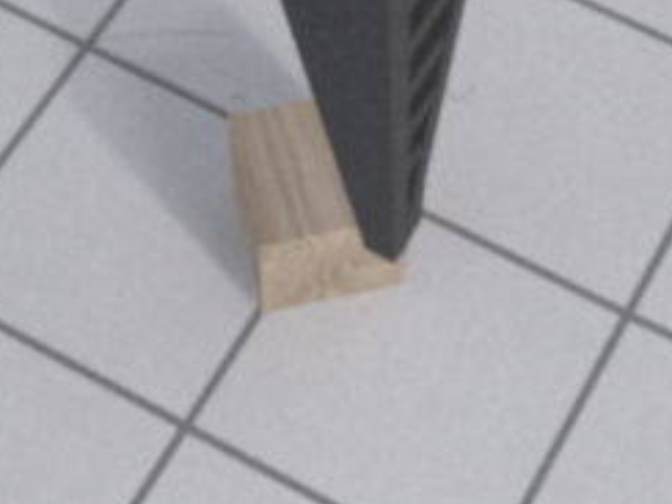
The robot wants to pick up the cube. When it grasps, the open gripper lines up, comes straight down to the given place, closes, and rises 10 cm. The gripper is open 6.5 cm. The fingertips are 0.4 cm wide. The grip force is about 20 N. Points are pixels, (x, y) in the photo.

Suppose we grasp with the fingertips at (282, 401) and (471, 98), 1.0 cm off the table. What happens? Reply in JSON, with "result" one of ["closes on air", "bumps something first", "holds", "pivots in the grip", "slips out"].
{"result": "slips out"}
